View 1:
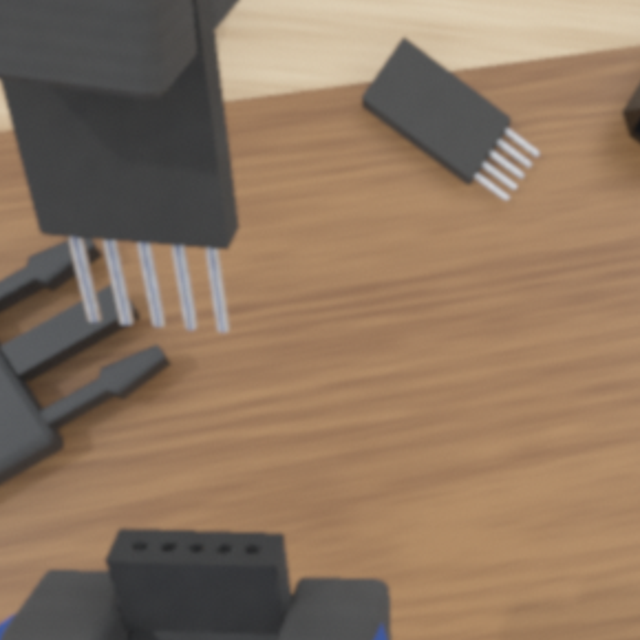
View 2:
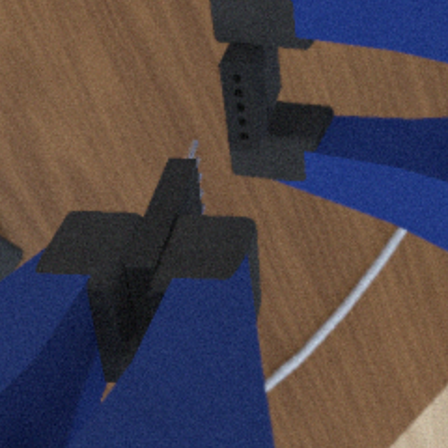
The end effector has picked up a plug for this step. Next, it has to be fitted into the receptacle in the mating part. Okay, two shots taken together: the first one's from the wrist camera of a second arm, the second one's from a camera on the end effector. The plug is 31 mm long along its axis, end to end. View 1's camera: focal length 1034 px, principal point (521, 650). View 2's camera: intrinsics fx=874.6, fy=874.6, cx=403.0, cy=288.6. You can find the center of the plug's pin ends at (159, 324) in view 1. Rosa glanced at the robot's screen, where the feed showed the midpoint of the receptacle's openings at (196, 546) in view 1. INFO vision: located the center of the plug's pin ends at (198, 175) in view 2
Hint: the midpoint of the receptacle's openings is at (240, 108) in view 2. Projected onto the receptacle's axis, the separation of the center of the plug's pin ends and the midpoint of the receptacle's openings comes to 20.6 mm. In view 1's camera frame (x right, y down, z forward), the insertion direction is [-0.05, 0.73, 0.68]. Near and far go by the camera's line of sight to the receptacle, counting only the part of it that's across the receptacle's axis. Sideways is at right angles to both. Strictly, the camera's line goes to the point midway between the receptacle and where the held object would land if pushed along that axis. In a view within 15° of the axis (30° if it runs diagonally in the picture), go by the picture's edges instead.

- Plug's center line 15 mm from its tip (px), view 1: (121, 123)
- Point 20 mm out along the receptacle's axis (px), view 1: (154, 342)
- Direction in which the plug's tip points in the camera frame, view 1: [-0.07, 0.70, 0.71]
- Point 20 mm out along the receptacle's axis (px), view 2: (213, 173)
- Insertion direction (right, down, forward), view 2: [0.04, -0.62, 0.78]
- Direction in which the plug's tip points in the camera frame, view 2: [0.00, -0.61, 0.80]
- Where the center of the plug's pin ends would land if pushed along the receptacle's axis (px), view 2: (228, 107)
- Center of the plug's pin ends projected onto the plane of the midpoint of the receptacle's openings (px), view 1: (201, 534)

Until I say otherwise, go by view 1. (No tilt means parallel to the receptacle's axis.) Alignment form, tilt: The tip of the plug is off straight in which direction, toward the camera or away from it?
The tip is off straight by 3° away from the camera.

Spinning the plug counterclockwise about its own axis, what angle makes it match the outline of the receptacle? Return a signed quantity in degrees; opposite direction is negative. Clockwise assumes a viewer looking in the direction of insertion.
2

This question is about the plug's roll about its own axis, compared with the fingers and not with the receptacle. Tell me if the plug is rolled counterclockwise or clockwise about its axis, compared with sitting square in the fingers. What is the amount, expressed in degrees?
0°

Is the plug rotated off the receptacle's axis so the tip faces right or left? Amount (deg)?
0°

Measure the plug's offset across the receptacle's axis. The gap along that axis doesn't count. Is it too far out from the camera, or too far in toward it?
Too far out from the camera, 1.8 mm.

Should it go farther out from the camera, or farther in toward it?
Farther in toward the camera, 1.8 mm.
